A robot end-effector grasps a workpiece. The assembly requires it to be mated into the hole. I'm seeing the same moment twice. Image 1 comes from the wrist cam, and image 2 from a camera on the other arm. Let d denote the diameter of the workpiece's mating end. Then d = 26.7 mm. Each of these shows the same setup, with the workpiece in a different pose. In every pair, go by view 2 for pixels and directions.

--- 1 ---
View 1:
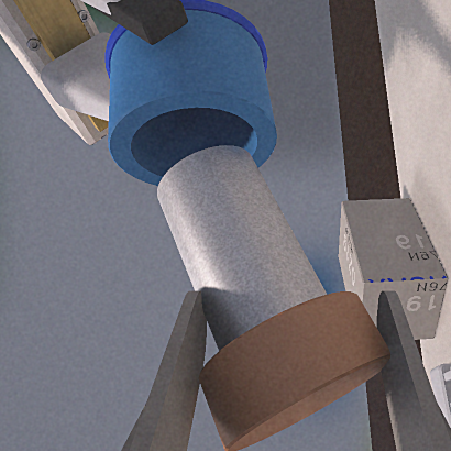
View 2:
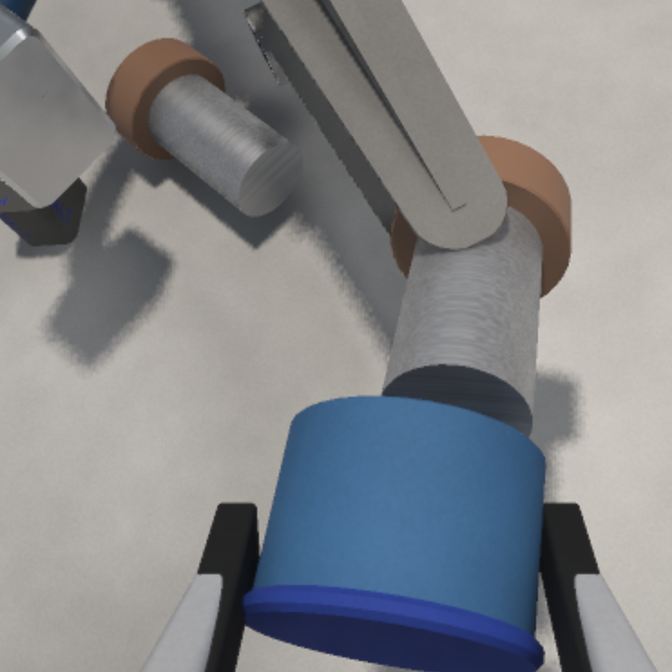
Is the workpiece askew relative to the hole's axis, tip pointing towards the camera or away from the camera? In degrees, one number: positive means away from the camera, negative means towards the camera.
-17
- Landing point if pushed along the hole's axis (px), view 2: (450, 455)

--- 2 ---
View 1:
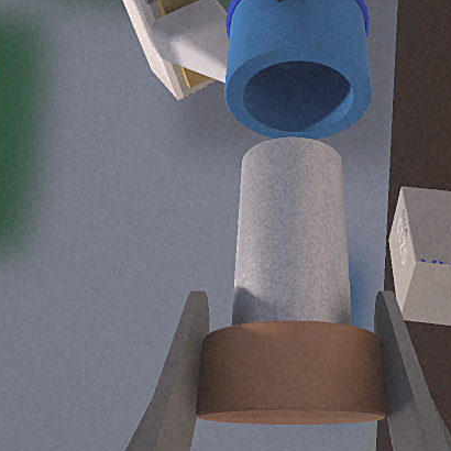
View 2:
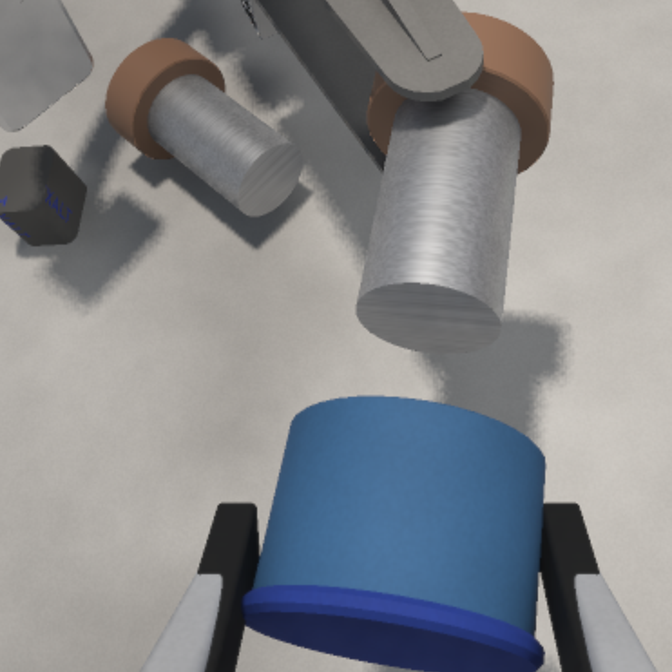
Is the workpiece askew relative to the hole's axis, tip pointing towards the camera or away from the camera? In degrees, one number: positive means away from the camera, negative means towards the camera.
0
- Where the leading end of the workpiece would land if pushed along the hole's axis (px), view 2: (409, 443)

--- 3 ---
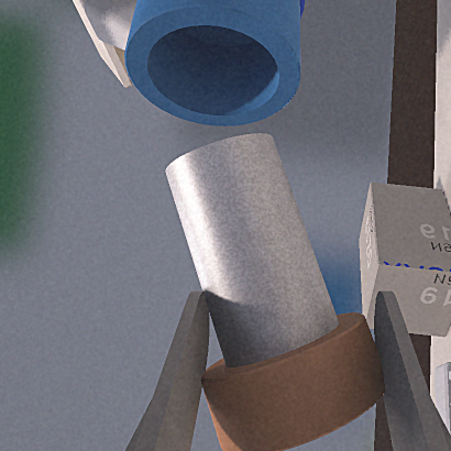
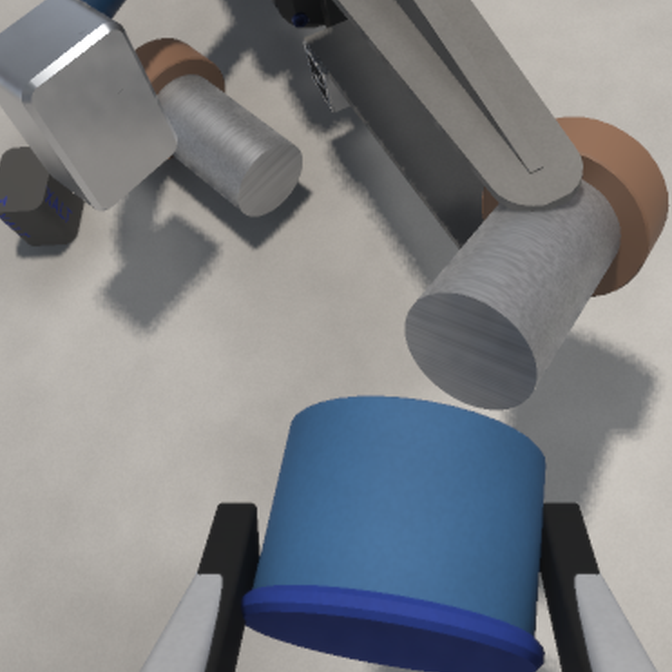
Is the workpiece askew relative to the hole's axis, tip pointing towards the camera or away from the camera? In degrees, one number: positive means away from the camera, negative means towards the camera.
-18
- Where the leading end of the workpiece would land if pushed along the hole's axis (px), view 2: (456, 457)

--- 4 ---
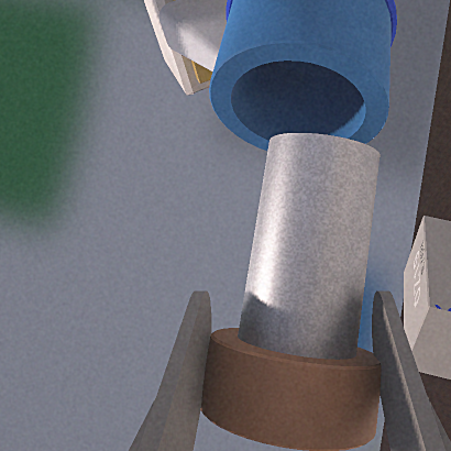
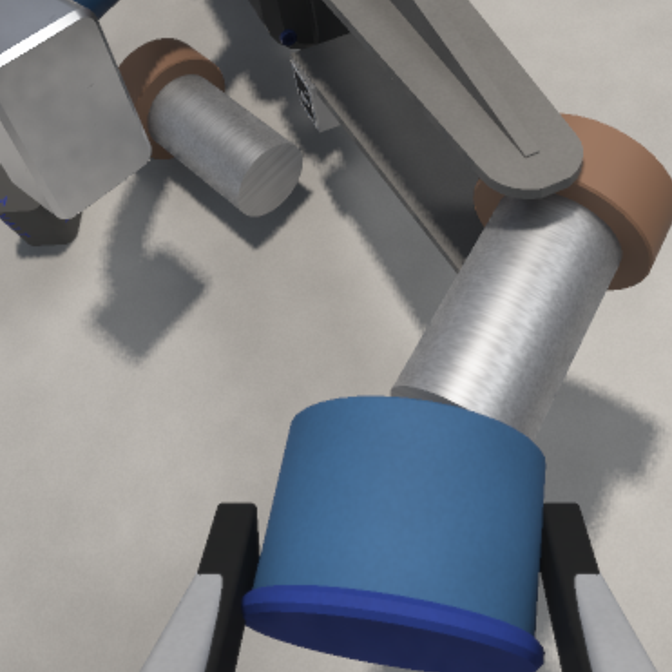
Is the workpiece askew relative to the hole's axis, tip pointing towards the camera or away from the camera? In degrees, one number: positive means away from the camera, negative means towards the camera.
5
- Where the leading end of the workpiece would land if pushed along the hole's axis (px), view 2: (450, 466)

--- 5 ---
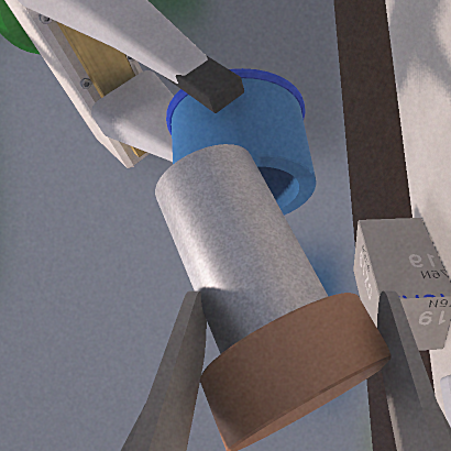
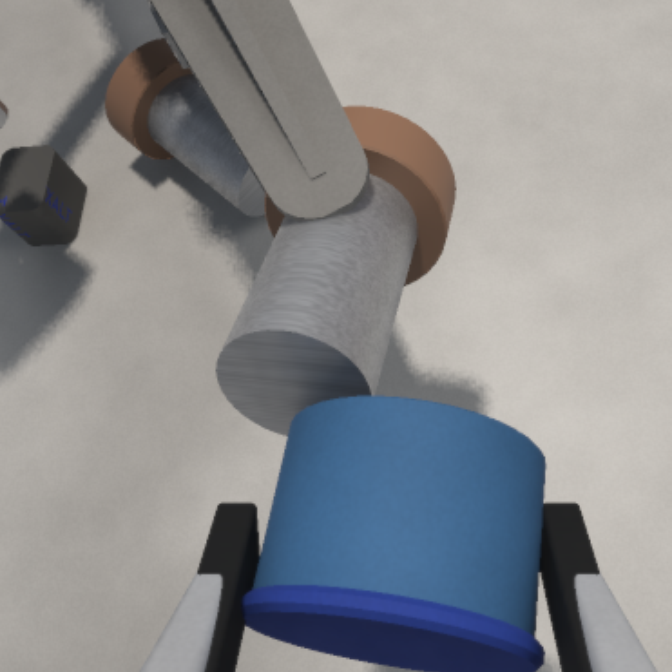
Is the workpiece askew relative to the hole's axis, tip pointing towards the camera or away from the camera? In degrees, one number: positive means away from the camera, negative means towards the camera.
-17
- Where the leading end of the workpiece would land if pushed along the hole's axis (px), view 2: (287, 413)

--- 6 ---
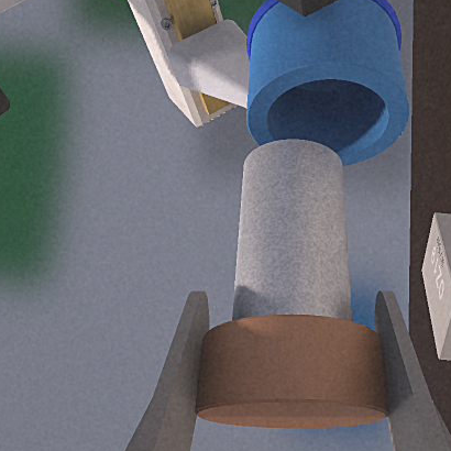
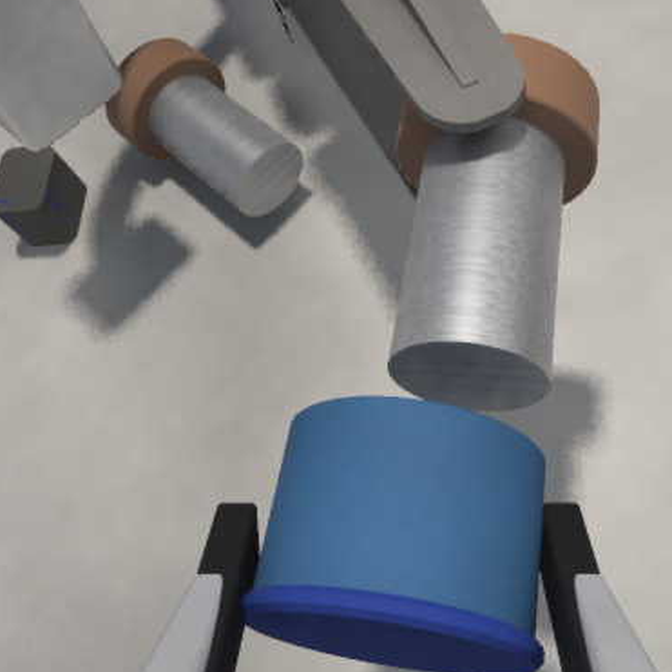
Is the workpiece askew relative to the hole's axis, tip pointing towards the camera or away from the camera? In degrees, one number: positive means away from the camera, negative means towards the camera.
0
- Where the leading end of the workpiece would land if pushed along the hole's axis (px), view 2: (461, 432)
